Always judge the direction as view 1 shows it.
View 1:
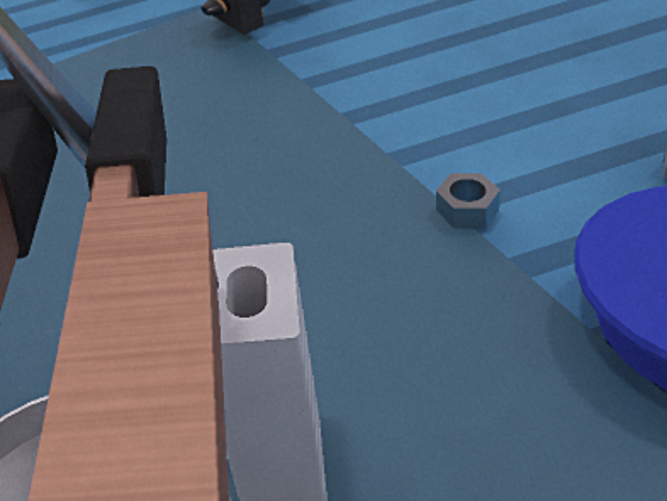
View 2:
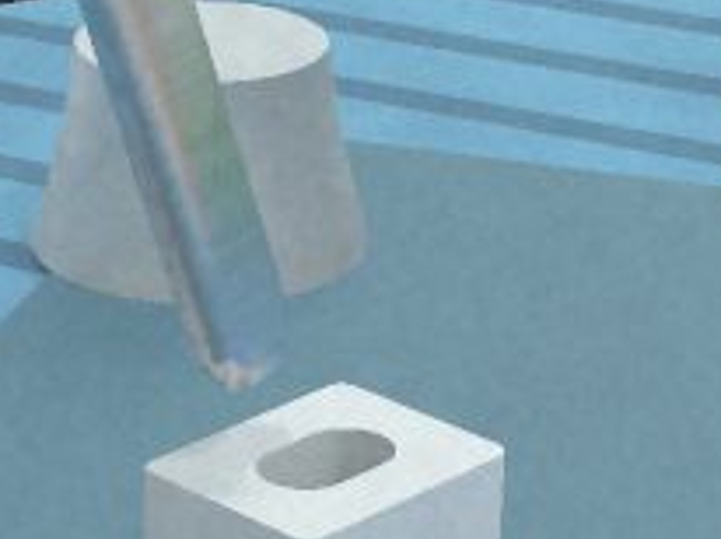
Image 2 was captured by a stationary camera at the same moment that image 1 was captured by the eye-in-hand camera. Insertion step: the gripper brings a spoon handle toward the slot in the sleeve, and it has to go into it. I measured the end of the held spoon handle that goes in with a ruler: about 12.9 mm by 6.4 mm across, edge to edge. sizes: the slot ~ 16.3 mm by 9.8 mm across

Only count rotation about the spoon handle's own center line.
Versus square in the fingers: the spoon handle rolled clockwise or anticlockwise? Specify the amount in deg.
6° anticlockwise
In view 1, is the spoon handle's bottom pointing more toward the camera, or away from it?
Away
